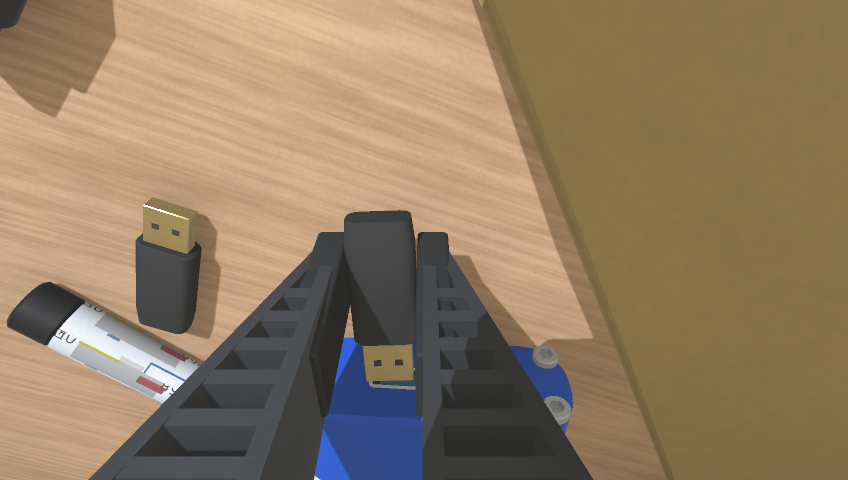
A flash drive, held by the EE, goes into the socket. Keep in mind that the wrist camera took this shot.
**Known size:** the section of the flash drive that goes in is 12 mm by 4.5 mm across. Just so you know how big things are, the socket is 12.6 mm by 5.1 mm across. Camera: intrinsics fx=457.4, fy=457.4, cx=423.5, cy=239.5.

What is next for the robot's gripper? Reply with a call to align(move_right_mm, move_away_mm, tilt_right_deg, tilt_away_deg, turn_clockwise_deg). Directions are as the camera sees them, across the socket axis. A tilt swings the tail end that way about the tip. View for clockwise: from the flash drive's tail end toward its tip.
align(1.9, -0.2, 1, -12, 4)

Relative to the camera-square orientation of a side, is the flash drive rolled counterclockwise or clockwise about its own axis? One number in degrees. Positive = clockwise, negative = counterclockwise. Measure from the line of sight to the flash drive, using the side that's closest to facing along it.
+7

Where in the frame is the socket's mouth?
(397, 377)

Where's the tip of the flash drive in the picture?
(390, 375)

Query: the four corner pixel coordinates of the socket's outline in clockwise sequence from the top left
(375, 368), (422, 371), (421, 387), (371, 384)

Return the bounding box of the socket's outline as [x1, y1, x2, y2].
[371, 368, 422, 387]

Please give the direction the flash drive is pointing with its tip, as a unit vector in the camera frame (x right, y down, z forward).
[0.04, 0.93, 0.38]

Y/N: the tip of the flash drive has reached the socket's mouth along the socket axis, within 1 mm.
Yes

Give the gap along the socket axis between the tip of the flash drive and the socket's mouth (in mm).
0.8 mm

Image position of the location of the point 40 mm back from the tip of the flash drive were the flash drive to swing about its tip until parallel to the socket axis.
(382, 247)

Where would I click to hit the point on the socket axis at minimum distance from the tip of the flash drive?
(397, 375)

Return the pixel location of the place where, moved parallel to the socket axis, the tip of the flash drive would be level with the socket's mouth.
(390, 377)
